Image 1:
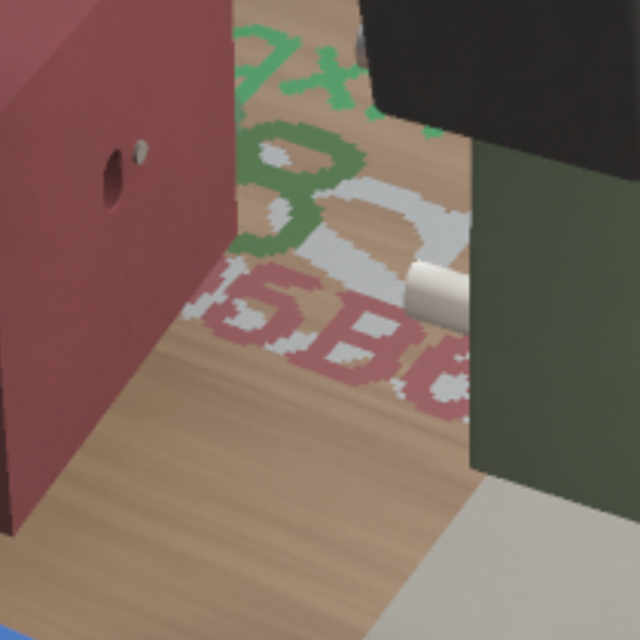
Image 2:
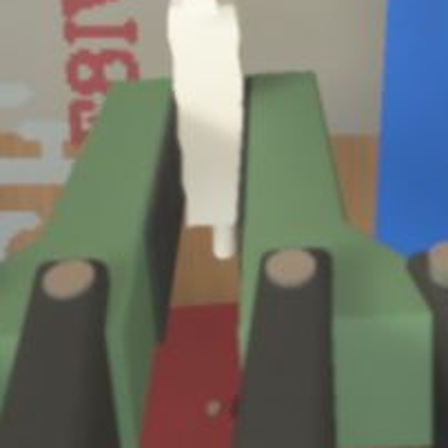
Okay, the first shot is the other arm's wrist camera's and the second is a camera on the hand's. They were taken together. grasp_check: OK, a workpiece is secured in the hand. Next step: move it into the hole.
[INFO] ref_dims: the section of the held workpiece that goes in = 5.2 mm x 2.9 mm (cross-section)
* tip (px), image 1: (411, 288)
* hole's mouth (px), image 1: (113, 181)
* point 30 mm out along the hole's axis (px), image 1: (453, 273)
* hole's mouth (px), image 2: (244, 406)
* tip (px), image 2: (225, 247)
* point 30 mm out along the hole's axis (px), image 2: (224, 239)
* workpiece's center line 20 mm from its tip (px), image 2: (214, 125)
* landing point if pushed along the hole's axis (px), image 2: (241, 390)
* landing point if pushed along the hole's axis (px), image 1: (117, 208)
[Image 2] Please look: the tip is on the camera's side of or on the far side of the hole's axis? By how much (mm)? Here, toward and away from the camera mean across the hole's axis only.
far side, 3 mm
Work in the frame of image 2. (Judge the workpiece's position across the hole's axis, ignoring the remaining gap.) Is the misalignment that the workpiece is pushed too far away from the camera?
Yes
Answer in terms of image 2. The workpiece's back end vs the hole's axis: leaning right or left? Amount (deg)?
right, 2 degrees
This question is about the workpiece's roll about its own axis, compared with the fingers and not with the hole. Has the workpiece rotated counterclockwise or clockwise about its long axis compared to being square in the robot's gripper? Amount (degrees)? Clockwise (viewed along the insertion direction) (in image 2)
0 degrees
